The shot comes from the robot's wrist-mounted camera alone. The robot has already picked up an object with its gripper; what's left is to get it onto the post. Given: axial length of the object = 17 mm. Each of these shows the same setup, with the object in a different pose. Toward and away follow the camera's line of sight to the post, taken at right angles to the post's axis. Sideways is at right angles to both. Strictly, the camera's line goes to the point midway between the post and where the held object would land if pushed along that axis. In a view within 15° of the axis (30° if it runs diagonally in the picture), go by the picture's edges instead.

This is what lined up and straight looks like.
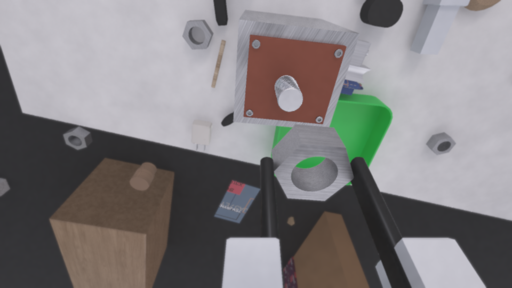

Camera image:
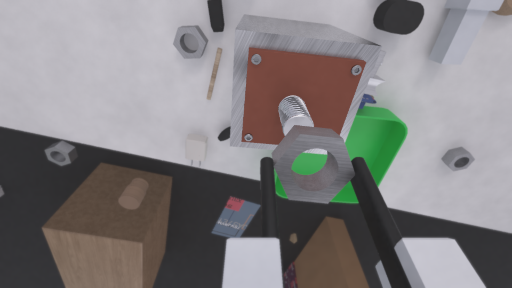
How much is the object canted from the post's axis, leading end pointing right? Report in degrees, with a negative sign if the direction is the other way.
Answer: -5

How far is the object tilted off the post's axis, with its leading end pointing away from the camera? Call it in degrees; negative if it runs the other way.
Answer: 15
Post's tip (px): (298, 129)
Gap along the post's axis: 28 mm
